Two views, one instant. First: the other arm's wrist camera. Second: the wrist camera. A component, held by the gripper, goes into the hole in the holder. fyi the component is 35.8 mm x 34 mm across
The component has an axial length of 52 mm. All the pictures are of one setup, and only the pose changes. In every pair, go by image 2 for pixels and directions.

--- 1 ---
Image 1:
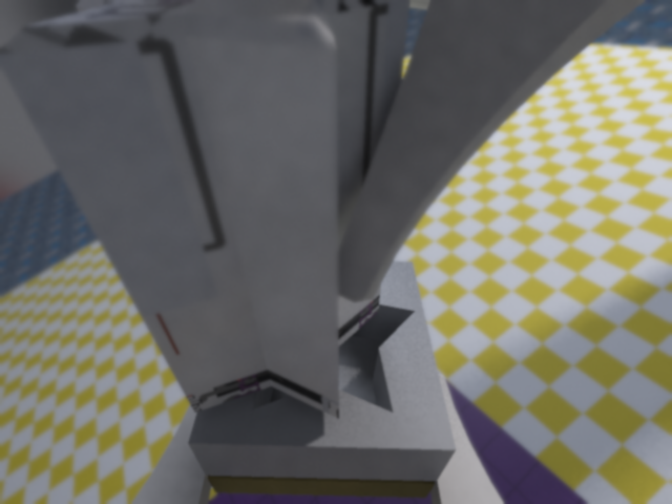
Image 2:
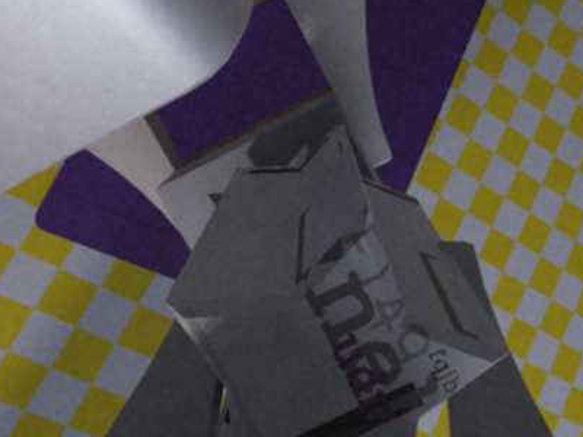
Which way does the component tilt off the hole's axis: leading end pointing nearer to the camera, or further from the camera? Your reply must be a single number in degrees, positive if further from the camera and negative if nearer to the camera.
+1.6
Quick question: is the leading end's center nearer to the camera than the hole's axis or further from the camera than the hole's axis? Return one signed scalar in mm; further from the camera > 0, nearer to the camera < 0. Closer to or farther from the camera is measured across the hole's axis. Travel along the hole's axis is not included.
-6.2
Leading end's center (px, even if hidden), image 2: (322, 209)
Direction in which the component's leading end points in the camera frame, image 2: [-0.07, -0.13, 0.99]

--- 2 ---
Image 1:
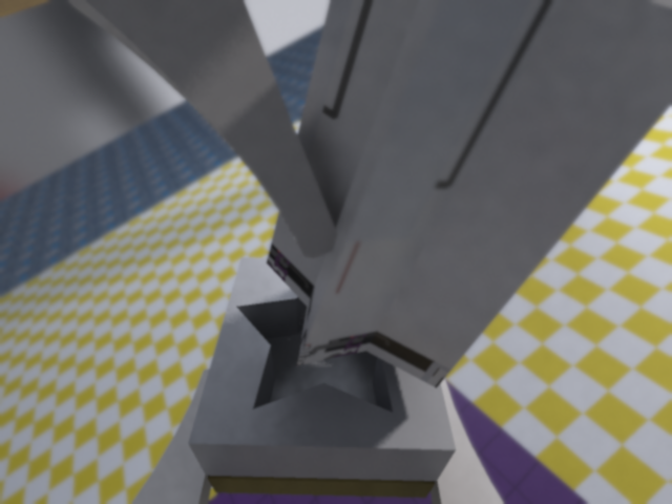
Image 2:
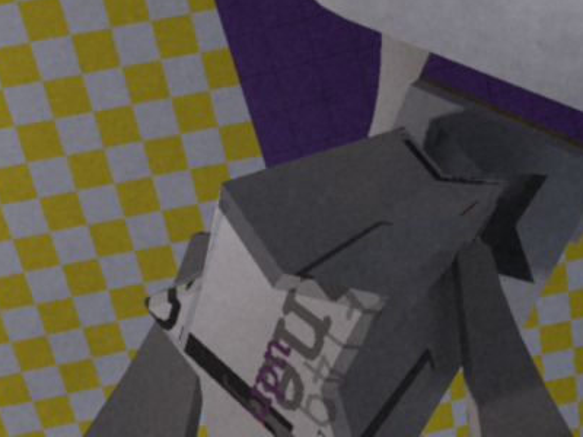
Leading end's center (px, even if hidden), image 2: (427, 220)
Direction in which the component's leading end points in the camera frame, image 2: [0.51, -0.07, 0.86]
